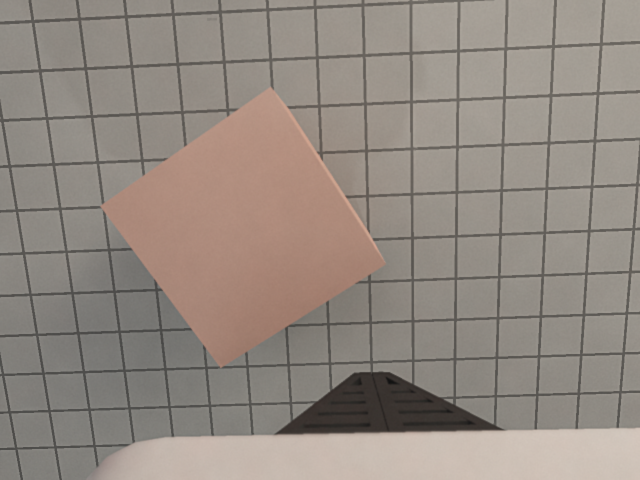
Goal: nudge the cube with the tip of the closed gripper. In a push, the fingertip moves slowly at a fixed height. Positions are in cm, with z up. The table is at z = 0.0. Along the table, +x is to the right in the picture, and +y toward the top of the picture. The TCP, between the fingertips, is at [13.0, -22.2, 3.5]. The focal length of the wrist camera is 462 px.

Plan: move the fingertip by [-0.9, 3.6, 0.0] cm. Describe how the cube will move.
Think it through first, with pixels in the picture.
The push goes from [371, 400] to [337, 259].
In the picture, it goes mostly up.
The center of mass is at [258, 220]. Projected to the push's height, it's at [251, 228].
The push's line passes right of the center of mass.
Pushing up, right of the center of mass, turns it counterclockwise.
Answer: It slides, and turns counterclockwise by about 20° (seen from above).
